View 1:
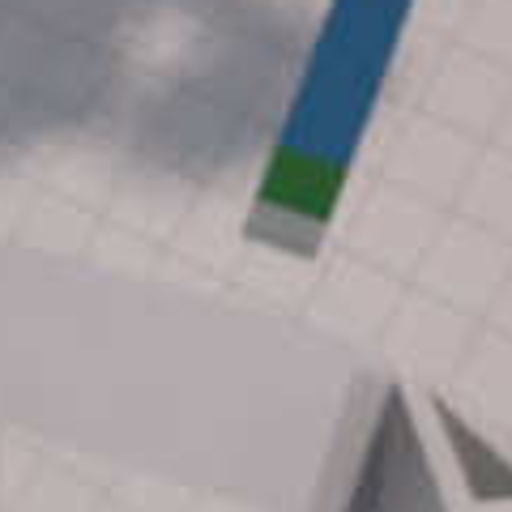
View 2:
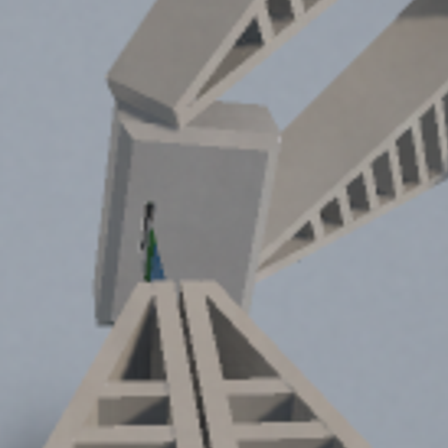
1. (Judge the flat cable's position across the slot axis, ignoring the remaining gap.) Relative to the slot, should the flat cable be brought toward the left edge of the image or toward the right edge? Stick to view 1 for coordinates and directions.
It should be brought toward the left edge.

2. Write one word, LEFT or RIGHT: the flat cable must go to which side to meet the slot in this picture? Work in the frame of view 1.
LEFT

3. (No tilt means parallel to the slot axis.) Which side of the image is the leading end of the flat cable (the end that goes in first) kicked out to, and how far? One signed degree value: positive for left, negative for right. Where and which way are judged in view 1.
4°
